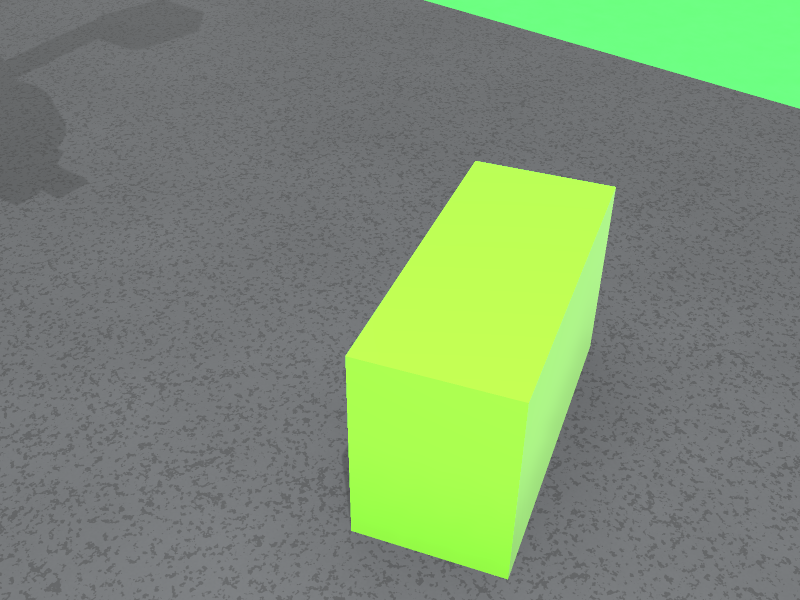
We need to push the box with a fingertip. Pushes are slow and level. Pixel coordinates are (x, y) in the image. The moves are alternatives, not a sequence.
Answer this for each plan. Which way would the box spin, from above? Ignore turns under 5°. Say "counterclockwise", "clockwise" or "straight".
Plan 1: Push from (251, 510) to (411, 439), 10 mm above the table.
counterclockwise
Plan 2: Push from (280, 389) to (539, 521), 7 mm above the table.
counterclockwise
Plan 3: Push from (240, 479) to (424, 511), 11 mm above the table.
counterclockwise
